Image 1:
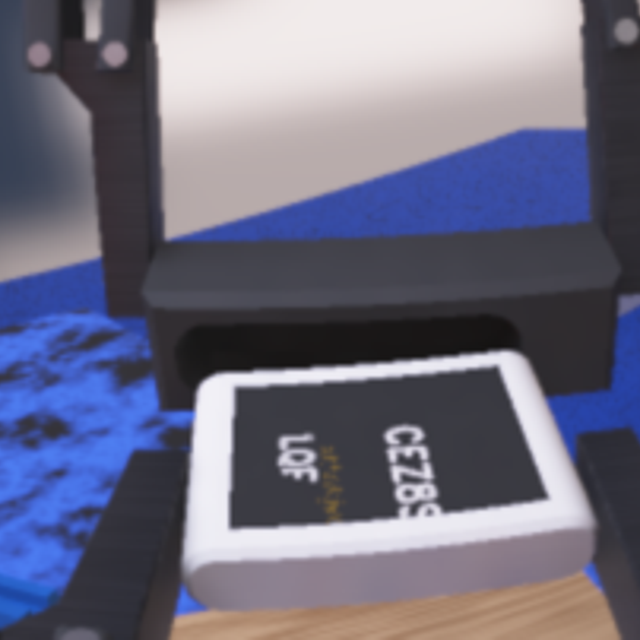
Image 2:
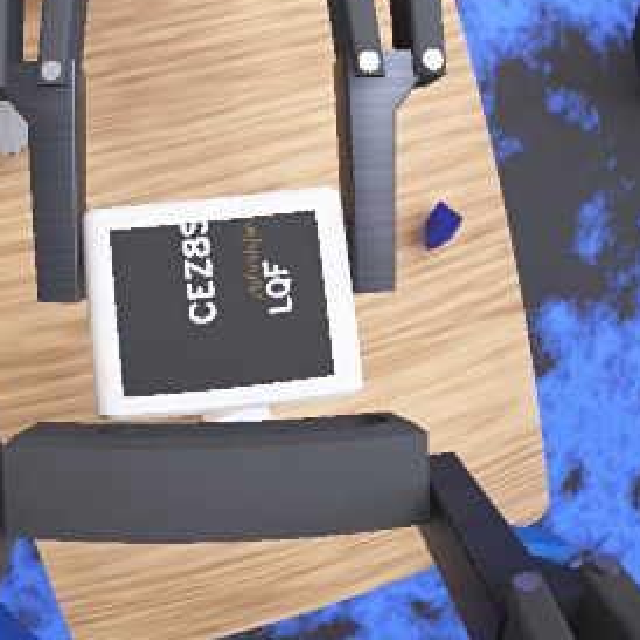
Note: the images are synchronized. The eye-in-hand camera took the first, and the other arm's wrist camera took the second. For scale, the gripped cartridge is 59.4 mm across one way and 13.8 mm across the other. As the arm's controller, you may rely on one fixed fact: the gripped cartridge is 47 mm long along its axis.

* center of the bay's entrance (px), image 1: (347, 360)
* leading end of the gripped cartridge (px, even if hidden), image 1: (366, 392)
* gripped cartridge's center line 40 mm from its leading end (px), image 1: (390, 544)
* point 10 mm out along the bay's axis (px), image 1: (348, 392)
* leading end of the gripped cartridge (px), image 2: (230, 407)
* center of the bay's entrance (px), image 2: (246, 427)
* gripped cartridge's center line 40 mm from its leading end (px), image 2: (213, 232)
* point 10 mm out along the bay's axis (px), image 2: (244, 382)
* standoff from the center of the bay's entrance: 4 mm
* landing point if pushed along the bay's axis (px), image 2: (231, 425)
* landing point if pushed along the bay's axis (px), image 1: (365, 379)
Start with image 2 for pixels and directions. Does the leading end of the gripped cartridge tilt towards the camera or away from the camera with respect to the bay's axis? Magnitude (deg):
away, 1°
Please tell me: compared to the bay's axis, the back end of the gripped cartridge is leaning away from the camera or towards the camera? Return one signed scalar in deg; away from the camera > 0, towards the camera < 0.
-1
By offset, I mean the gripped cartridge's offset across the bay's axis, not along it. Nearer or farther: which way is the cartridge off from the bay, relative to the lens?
Farther
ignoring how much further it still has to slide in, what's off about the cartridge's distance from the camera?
it's too far
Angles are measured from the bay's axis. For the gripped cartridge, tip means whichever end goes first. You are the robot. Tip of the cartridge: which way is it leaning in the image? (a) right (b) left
a
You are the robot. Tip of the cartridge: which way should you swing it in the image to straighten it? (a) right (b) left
b
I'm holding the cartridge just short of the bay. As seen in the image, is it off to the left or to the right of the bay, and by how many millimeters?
To the left, 3 mm
